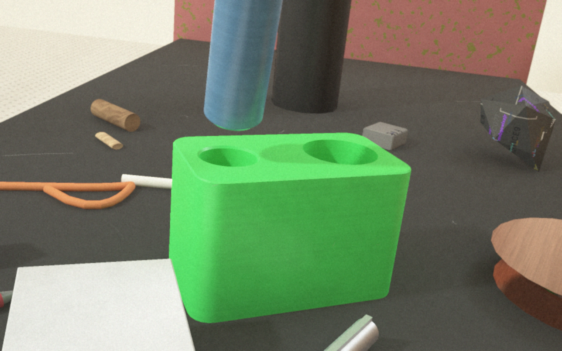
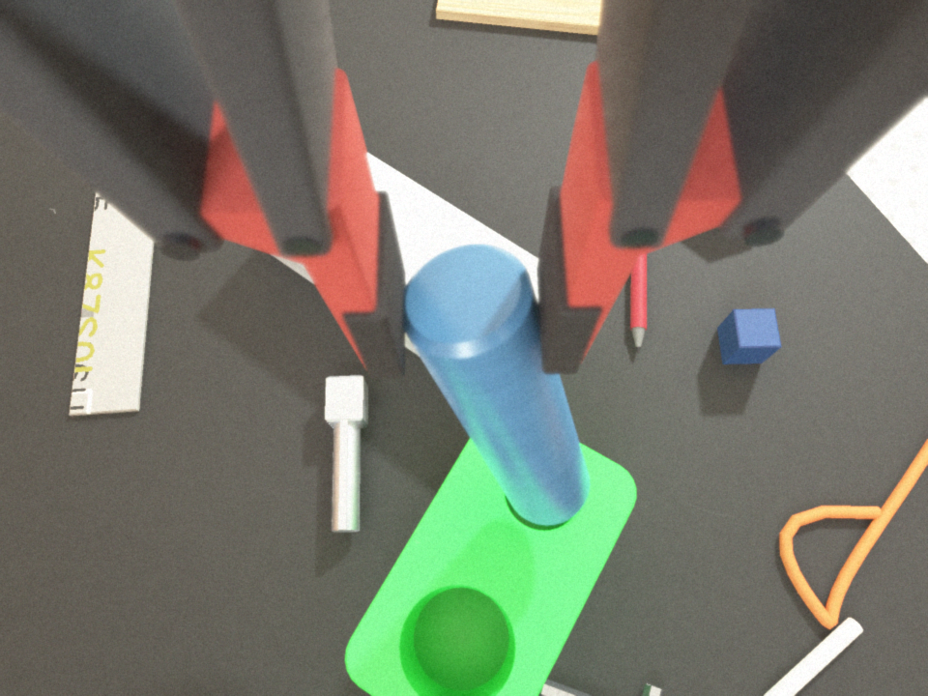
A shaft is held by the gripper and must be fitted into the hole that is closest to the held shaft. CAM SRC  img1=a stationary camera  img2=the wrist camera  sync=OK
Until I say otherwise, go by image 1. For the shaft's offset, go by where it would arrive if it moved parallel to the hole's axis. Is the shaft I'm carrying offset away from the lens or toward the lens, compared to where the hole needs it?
It's offset away from the lens.
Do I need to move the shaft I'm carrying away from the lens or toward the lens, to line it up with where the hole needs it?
I need to move it toward the lens.
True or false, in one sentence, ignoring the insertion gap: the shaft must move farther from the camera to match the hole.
False, it must not move farther from the camera.
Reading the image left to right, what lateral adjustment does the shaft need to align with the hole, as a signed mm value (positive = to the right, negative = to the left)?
-0.6 mm
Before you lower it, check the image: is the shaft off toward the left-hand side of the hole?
No
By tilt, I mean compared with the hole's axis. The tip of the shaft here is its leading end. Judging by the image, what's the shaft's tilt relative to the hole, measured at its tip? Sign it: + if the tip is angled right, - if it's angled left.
-3°
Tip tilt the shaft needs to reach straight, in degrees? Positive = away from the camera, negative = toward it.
-17°
